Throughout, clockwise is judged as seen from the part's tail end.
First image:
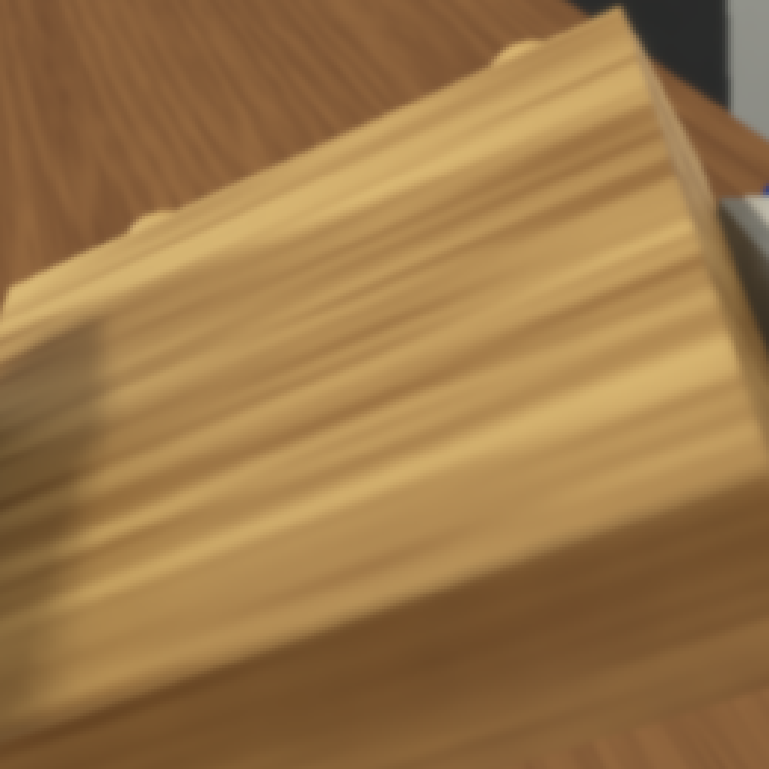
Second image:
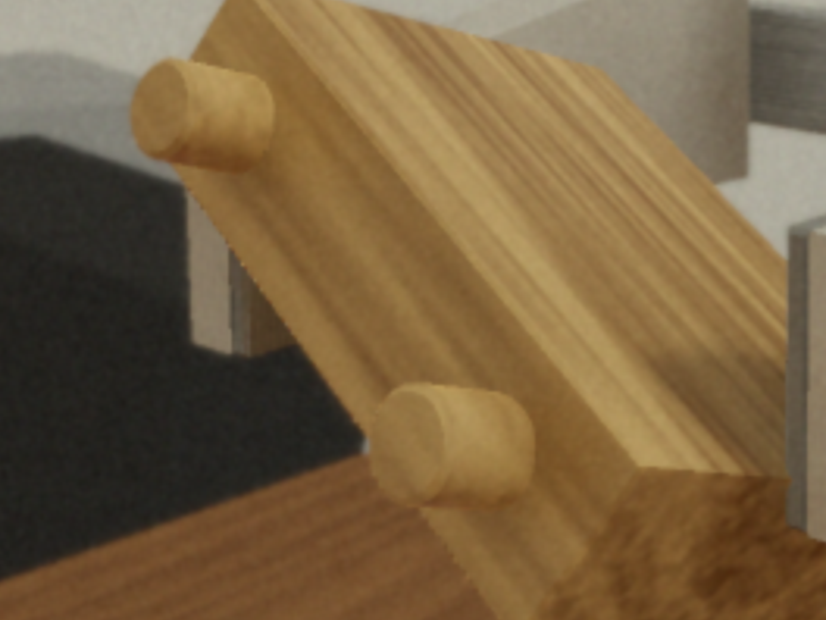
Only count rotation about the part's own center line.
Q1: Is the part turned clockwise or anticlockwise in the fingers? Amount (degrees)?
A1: 29° anticlockwise
